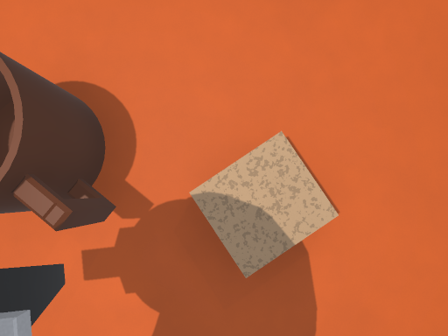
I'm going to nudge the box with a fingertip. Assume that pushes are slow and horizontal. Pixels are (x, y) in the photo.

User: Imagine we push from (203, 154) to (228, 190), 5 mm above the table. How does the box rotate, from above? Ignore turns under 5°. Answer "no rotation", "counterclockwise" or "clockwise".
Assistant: counterclockwise
